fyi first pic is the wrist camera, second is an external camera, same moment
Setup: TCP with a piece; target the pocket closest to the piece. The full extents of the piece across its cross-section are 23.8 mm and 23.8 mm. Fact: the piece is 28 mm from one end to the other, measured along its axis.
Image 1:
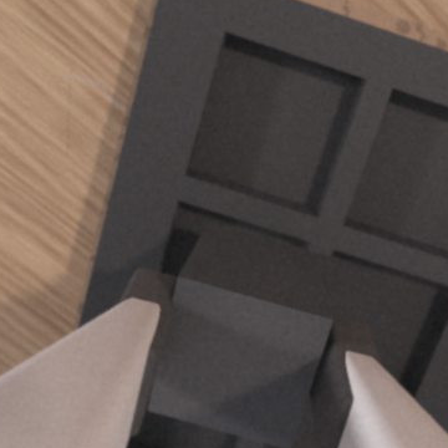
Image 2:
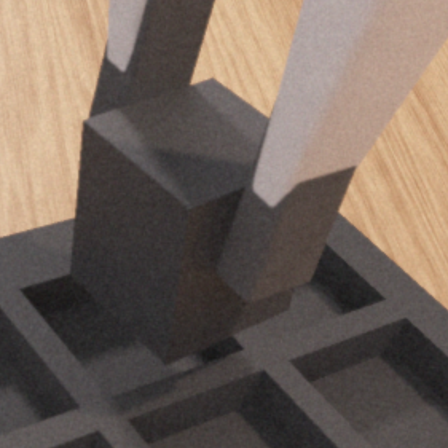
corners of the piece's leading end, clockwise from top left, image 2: (69, 274), (190, 227), (289, 310), (165, 366)
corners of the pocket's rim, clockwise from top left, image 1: (178, 200), (310, 241), (268, 361), (143, 323)
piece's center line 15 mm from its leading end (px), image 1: (247, 332)
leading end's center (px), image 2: (178, 292)
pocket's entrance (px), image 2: (131, 319)
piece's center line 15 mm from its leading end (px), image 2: (190, 213)
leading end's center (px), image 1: (257, 299)

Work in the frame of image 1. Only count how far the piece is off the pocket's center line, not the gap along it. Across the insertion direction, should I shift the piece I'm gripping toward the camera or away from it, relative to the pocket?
I should shift it away from the camera.

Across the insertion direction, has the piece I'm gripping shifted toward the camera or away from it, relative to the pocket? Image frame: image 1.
It has shifted toward the camera.
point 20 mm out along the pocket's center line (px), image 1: (216, 319)
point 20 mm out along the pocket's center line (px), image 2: (155, 220)
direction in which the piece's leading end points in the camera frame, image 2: [-0.08, 0.77, 0.64]
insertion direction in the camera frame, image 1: [0.03, -0.38, 0.92]

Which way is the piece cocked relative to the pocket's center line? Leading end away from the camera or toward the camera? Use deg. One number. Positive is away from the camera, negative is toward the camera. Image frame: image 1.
-4

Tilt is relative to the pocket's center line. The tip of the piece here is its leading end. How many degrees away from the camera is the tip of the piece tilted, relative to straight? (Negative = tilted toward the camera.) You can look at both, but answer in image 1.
-4°

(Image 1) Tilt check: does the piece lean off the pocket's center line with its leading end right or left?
right

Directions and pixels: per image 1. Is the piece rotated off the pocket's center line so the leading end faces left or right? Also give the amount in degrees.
4° right
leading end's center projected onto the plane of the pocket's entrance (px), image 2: (165, 340)

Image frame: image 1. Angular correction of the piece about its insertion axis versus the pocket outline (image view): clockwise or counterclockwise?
clockwise

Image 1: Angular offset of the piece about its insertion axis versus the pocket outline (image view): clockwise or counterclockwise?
counterclockwise
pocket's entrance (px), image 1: (224, 283)
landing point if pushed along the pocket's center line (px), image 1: (259, 282)

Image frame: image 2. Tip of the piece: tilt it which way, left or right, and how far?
5° to the left

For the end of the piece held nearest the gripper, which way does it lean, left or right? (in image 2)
left
